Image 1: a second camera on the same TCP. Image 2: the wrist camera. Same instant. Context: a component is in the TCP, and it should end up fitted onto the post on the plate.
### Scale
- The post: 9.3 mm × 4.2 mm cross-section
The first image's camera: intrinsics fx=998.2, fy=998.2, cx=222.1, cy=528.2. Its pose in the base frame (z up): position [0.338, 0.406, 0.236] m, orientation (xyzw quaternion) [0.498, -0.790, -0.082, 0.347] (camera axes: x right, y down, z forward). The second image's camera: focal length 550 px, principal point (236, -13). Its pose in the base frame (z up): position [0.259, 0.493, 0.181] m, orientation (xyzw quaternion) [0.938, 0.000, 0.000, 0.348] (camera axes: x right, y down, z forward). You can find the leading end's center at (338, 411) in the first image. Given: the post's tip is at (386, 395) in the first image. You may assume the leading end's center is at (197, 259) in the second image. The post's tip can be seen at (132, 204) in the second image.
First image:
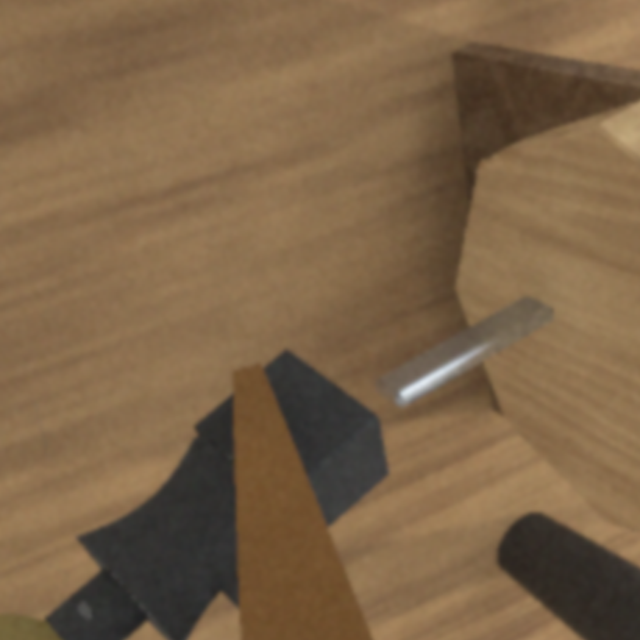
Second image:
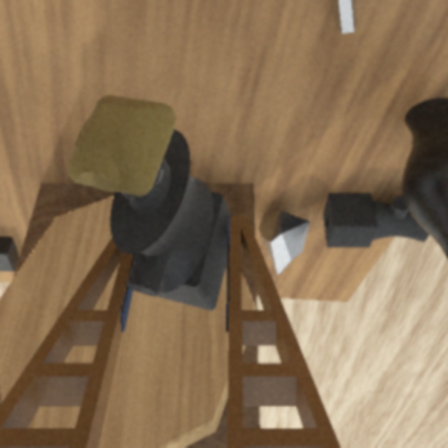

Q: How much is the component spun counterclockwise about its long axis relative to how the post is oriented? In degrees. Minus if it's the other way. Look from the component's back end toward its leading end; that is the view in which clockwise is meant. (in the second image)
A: -15
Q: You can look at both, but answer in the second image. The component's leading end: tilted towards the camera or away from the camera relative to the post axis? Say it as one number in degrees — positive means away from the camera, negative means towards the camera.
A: 2
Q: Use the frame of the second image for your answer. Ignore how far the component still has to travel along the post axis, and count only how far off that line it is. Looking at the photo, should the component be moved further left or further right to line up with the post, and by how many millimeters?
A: Further left, 15.1 mm
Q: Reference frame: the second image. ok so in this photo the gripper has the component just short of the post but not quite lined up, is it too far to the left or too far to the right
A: too far to the right
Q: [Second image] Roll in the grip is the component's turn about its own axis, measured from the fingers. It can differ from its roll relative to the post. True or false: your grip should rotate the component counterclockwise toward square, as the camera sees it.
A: True
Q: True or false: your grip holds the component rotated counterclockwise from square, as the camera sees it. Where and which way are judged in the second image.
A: False
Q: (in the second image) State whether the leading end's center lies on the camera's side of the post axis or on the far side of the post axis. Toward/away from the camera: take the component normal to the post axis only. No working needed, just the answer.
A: camera's side
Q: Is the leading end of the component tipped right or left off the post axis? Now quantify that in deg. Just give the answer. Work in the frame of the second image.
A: right, 10 degrees
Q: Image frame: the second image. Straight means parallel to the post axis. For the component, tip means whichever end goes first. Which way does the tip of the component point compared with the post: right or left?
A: Right
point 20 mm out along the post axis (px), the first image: (302, 442)
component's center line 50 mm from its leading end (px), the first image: (91, 622)
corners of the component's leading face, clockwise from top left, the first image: (284, 345), (380, 416), (391, 476), (302, 407)
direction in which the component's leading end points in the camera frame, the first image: [0.75, -0.64, 0.18]
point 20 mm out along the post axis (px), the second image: (123, 171)
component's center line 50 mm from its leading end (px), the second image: (141, 171)
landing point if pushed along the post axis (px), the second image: (201, 297)
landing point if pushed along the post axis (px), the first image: (464, 339)
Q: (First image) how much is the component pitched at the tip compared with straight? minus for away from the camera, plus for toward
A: +2°
